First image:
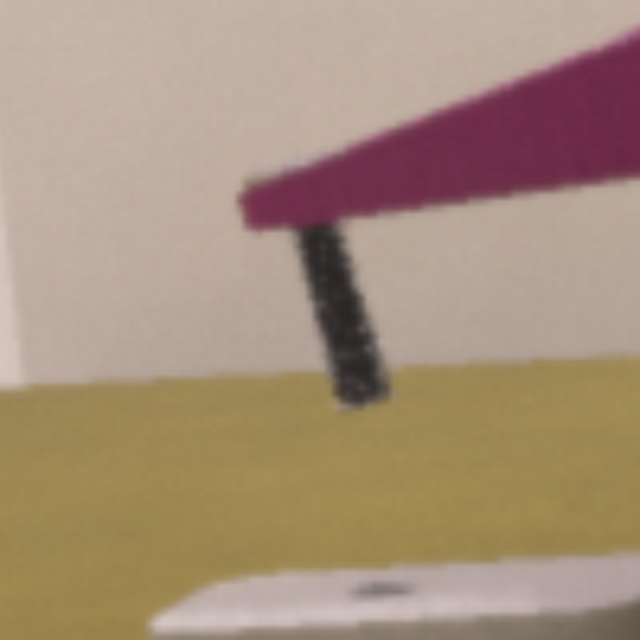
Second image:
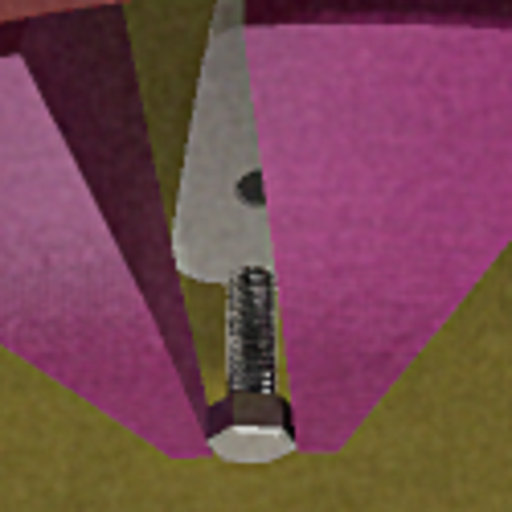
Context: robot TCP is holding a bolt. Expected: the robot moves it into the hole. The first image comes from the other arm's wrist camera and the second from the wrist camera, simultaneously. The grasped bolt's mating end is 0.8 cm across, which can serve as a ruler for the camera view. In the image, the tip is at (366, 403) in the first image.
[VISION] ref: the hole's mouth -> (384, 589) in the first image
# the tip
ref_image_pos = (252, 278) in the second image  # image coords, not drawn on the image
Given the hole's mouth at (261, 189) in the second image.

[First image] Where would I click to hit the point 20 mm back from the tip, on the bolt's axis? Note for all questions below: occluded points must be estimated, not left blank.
(323, 252)

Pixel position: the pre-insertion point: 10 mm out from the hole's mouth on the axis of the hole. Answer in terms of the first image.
(377, 512)

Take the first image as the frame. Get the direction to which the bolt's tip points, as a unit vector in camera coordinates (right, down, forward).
[0.26, 0.96, 0.13]

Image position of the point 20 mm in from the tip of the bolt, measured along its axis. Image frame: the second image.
(251, 379)

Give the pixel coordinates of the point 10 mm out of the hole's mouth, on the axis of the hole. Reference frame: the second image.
(258, 224)

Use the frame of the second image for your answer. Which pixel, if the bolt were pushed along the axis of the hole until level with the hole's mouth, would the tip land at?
(261, 189)

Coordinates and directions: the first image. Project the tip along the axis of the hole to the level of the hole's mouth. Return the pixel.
(384, 589)

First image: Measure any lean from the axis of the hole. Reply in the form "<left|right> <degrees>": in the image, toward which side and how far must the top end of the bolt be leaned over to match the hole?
right 10

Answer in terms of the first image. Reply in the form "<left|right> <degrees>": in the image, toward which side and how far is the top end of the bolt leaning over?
left 10
